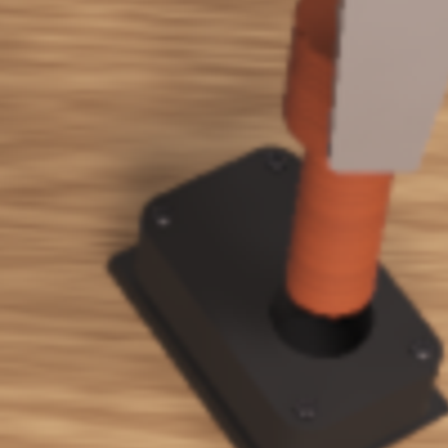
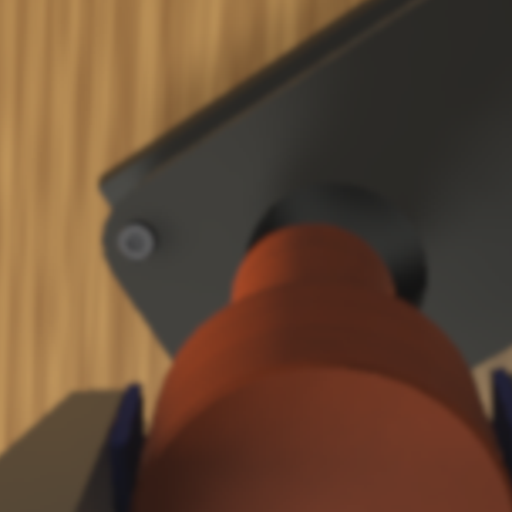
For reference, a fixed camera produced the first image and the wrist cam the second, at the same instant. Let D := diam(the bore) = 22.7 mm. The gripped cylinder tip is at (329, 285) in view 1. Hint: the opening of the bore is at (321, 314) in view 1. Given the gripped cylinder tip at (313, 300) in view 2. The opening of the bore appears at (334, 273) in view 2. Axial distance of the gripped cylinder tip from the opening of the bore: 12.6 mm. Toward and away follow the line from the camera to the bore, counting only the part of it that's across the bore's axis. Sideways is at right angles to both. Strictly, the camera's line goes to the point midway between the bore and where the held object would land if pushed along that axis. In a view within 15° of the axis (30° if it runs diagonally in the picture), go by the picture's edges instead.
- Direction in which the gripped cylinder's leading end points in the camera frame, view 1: [-0.04, 0.63, 0.77]
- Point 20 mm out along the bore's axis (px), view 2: (311, 318)
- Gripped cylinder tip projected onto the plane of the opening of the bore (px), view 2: (327, 273)

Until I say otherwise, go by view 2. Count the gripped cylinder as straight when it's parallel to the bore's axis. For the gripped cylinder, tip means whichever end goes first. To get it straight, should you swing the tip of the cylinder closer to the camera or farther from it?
closer
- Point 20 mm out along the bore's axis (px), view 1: (333, 262)
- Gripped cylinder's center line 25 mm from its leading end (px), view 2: (315, 363)
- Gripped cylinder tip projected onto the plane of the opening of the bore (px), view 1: (321, 317)
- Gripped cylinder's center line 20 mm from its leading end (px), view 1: (339, 218)
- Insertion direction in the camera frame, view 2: [0.17, -0.28, 0.94]

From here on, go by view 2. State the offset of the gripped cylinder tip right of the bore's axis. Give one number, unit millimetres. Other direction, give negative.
-0.8

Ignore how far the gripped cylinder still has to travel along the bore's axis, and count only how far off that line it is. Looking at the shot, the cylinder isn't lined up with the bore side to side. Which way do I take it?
Right
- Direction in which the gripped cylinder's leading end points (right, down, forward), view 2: [0.01, -0.28, 0.96]

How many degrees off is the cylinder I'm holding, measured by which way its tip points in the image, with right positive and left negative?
-8°

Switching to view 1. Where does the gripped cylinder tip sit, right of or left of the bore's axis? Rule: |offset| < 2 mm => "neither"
neither
